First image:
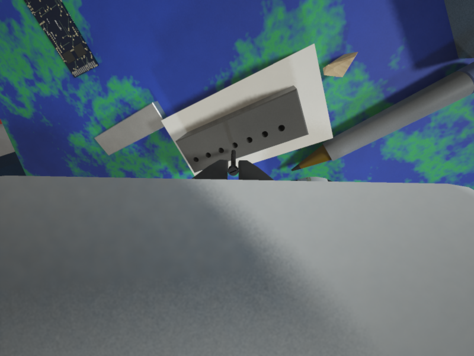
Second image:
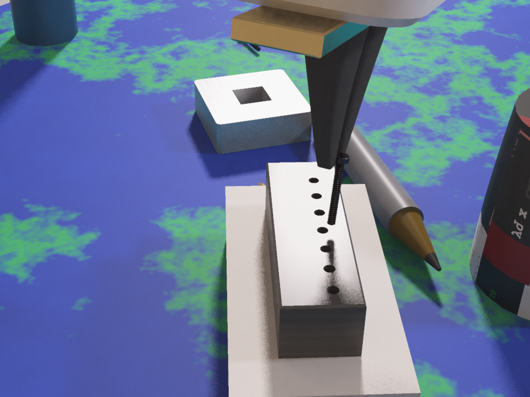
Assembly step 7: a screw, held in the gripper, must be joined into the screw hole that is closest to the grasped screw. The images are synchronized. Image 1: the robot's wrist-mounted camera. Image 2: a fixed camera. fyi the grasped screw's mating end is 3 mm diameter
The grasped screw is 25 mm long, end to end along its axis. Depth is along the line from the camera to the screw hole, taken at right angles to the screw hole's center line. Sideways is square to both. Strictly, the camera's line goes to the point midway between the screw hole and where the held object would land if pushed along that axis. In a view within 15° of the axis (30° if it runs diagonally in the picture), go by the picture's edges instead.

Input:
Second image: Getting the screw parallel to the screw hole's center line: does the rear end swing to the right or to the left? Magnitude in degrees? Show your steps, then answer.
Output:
Tip at [331, 223]
20 mm back along its center line: [339, 170]
If it were straight, that would be at [334, 174]
The difference has a component of 4.3 px to the right
At about 3.03 px/mm, that's 4.3 / 3.03 = 1.4 mm
Its rear end leans asin(1.4 / 20) = 4° that way, so its tip points to the left
So: 4 degrees left

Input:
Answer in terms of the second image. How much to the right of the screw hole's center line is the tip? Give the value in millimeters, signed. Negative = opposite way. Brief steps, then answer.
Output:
Tip at [331, 223], screw hole at [322, 230]
Gap along the axis ≈ 3.7 mm
Pushed straight in, it lands at [330, 232]
Its miss has a component of 8.1 px to the right
Scale that way ≈ 2.9 px/mm
Offset = 8.1 / 2.9 = 2.8 mm
So: 2.8

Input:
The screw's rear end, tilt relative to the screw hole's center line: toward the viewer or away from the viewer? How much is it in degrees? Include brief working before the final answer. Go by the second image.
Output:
If it were straight, the screw would be seen about 54° from end-on
It's seen about 64° from end-on
Its rear end leans 64 - 54 = 10° away from the viewer, so its tip points toward the viewer
So: 10 degrees away
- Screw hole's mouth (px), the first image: [234, 145]
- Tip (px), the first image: [233, 151]
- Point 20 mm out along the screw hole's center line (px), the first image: [228, 158]
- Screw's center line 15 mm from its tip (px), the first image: [233, 162]
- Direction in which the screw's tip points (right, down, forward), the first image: [-0.01, -0.54, 0.84]
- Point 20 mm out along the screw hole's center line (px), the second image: [325, 182]
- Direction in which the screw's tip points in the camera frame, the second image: [-0.10, 0.90, 0.42]
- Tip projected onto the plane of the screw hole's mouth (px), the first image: [234, 149]

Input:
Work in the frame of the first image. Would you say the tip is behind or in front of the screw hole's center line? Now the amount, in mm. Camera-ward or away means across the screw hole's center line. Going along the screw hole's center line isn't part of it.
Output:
2.7 mm behind

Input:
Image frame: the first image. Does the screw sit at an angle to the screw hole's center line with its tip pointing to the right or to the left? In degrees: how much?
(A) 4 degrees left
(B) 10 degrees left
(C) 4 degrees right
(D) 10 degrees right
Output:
B
